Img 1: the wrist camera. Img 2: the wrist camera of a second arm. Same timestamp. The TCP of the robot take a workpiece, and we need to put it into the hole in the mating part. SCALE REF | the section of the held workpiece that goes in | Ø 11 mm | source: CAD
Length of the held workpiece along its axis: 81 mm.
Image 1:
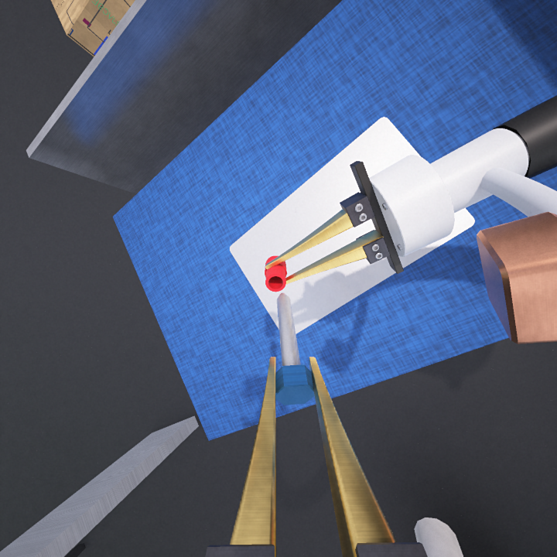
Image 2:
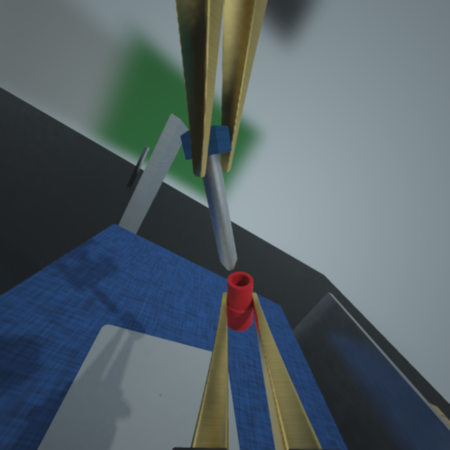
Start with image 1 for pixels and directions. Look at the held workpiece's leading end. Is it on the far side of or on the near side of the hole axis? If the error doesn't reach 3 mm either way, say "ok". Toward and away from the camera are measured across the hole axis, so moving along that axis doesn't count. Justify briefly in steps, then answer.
Image 1: tip at (282, 294), hole at (275, 282)
Image 2: tip at (230, 268), hole at (240, 279)
Let g be the gap along the axis, d the offset away from image 1's camera, and s the offset to the right in image 1
s ≈ 5.5 mm
In image 1 it looks 9.8 mm out along the axis: 0.47 g + 0.88 d - 0.03 s = 9.8
In image 2 it looks 6.7 mm out along the axis: 0.77 g + 0.25 d - 0.59 s = 6.7
Solving: g = 11.2 mm, d = 5.4 mm
Final answer: Far side
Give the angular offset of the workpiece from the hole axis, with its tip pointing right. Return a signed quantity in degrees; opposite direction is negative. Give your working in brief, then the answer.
Tip at (282, 294)
50 mm back along its center line: (289, 346)
If it were straight, that would be at (285, 337)
The difference has a component of 4.0 px right
At about 1.59 px/mm, that's 4.0 / 1.59 = 2.5 mm
Its tail end leans asin(2.5 / 50) = 3° that way, so its tip points left
Final answer: -3
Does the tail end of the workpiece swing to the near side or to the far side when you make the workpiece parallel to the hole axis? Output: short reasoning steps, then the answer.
Tip at (282, 294)
50 mm back along its center line: (289, 346)
If it were straight, that would be at (285, 337)
The difference has a component of 10.8 px to the far side
At about 1.21 px/mm, that's 10.8 / 1.21 = 8.9 mm
Its tail end leans asin(8.9 / 50) = 10° that way, so its tip points to the near side
Final answer: Near side
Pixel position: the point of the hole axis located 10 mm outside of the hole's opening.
(275, 288)
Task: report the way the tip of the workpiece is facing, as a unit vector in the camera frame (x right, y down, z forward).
[-0.07, -0.61, 0.79]
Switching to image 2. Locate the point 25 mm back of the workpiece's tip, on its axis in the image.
(223, 233)
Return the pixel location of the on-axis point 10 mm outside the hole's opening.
(241, 267)
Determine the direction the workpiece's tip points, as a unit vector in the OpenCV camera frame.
[0.17, 0.92, 0.35]
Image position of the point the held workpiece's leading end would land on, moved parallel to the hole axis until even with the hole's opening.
(229, 282)
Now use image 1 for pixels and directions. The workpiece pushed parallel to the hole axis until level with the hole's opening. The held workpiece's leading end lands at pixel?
(282, 288)
